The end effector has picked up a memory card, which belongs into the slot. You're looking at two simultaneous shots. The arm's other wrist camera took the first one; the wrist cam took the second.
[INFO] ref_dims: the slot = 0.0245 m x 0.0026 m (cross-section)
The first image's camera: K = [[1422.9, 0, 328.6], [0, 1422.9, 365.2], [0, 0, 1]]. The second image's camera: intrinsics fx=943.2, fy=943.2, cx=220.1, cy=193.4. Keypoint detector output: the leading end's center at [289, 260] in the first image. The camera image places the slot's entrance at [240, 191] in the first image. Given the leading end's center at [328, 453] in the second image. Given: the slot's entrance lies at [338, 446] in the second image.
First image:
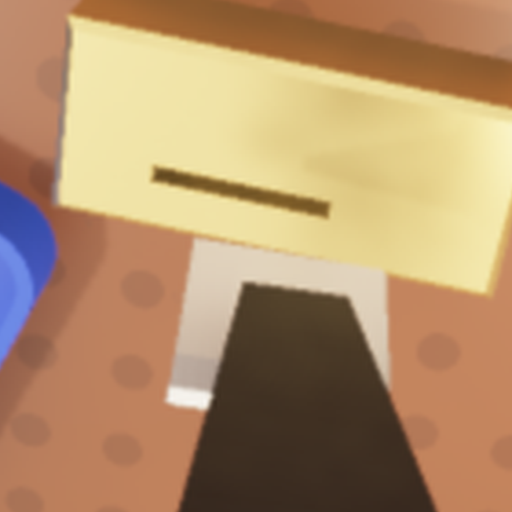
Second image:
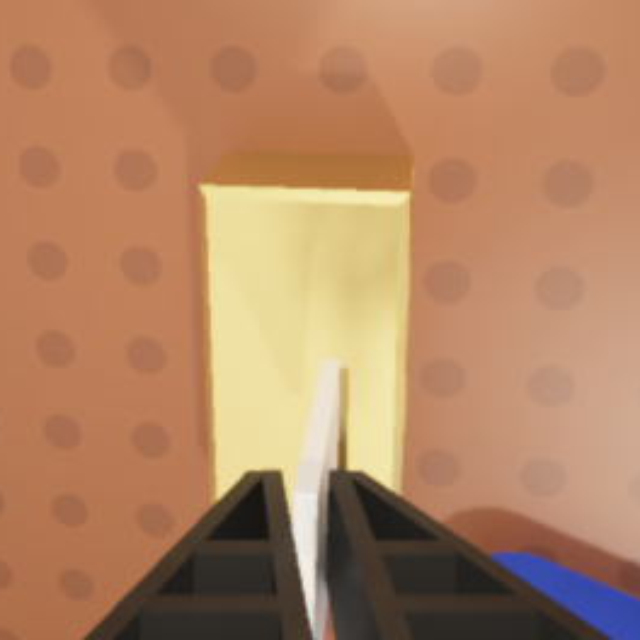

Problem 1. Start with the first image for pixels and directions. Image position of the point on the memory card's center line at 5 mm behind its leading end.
[287, 281]
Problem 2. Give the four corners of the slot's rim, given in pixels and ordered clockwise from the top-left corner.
[152, 164], [331, 202], [328, 219], [150, 181]
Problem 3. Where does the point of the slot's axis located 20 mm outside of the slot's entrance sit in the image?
[214, 260]
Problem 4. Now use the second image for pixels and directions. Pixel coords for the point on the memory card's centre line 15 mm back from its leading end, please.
[317, 519]
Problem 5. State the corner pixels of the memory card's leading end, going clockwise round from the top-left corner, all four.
[322, 358], [340, 359], [334, 545], [316, 544]
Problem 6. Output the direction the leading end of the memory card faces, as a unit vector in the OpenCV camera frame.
[0.18, -0.19, 0.96]
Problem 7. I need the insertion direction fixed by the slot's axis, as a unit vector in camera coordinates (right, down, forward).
[0.21, -0.29, 0.93]
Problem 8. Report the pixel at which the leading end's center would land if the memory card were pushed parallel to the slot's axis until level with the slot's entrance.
[340, 390]
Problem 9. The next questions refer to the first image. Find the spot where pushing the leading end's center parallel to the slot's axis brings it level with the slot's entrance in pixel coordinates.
[304, 207]
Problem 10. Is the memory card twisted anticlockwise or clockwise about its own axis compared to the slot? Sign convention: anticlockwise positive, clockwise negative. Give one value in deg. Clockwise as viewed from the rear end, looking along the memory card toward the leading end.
-1
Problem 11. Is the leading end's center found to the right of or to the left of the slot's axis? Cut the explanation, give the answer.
Right
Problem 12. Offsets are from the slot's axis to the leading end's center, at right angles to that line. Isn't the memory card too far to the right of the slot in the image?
Yes
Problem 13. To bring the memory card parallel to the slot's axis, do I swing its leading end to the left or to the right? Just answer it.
Right
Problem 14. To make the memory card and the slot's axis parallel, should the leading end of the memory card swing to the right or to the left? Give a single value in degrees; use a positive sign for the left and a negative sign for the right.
-6
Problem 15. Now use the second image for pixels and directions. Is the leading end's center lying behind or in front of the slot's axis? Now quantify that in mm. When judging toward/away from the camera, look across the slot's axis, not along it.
8.7 mm in front
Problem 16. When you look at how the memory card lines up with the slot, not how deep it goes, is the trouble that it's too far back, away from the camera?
No
